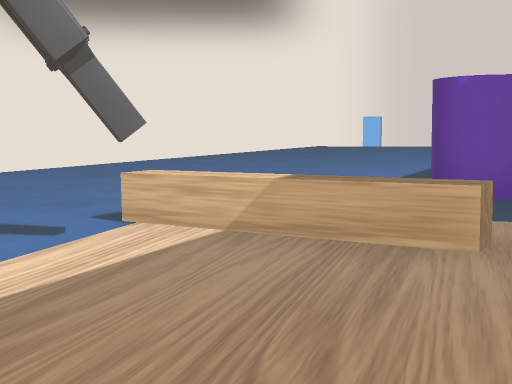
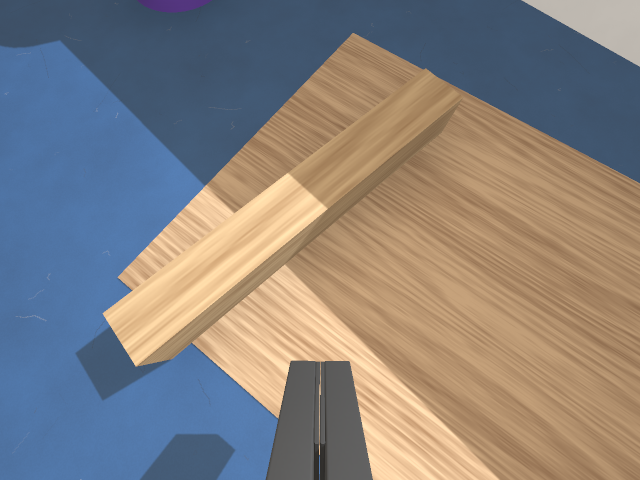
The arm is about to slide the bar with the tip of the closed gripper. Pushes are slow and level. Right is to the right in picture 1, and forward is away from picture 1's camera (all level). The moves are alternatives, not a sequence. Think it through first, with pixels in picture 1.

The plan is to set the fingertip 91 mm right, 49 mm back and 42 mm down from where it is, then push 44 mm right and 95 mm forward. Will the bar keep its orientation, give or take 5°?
Center of mass: (284, 203)
Path: (322, 227) to (380, 200)
Looking along the push, its line passes 46 mm right of the center of mass.
Pushing on the right turns it counterclockwise.
Answer: No

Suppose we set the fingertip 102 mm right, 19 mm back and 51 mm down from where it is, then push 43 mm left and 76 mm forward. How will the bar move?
Center of mass: (284, 203)
Path: (337, 235) to (250, 214)
Looking along the push, its line passes 5 mm left of the center of mass.
The fingertip meets that side 60° from head-on, so it slides along it, and the force ends up near the center of mass.
Answer: It slides along with almost no turn.

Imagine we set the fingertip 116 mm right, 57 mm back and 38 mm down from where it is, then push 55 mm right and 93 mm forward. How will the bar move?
Center of mass: (284, 203)
Path: (384, 220) to (447, 195)
Looking along the push, its line passes 79 mm right of the center of mass.
Pushing on the right turns it counterclockwise.
Answer: It slides, and turns counterclockwise by about 30° (seen from above).
